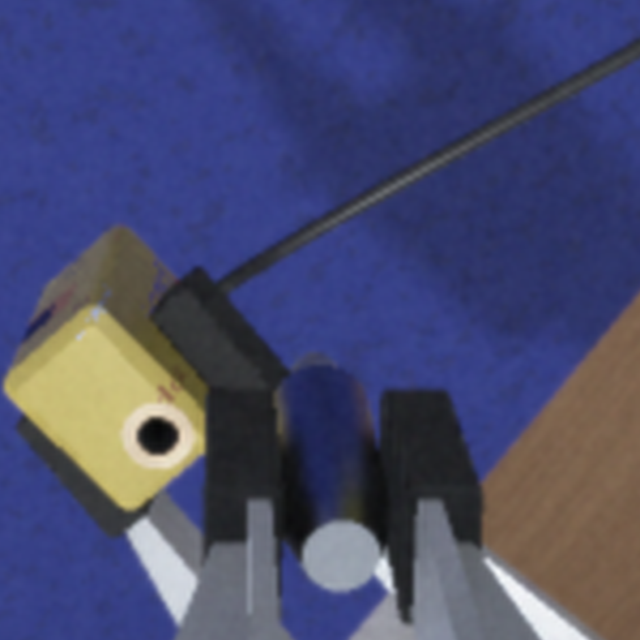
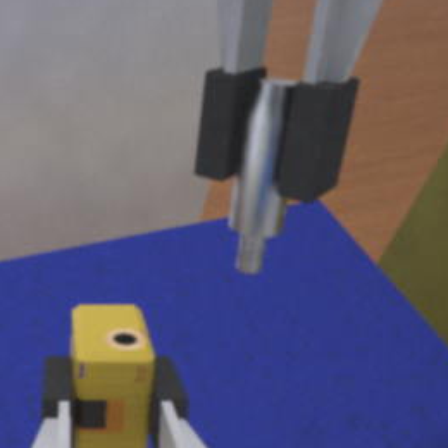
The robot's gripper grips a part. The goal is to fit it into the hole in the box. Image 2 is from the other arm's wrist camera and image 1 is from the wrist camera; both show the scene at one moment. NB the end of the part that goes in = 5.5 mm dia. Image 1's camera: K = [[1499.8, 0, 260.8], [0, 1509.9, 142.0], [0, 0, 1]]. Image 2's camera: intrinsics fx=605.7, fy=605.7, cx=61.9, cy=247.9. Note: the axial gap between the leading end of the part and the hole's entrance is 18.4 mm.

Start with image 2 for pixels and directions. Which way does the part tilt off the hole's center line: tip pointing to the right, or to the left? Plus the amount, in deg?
left, 1 degree
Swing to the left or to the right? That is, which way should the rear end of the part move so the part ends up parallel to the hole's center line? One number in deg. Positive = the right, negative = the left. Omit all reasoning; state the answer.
-1
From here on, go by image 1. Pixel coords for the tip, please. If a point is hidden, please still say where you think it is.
[313, 370]
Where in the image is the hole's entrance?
[157, 436]
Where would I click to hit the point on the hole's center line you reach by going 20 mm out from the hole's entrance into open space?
[145, 506]
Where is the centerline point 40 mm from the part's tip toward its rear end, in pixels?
[339, 543]
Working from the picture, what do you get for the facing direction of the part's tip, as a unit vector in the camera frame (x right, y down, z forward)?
[-0.03, -0.27, 0.96]
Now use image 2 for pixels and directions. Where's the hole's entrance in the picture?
[125, 339]
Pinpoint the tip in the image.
[247, 271]
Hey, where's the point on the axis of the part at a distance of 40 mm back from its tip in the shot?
[276, 93]
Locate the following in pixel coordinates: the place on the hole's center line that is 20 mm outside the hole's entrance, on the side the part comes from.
[129, 263]
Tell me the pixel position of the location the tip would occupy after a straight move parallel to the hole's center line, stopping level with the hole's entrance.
[238, 340]
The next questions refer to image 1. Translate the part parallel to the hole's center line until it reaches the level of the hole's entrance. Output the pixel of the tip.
[310, 316]
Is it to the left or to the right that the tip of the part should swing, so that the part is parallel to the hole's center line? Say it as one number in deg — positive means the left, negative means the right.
-2
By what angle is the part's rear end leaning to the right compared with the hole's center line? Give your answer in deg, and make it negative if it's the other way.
2
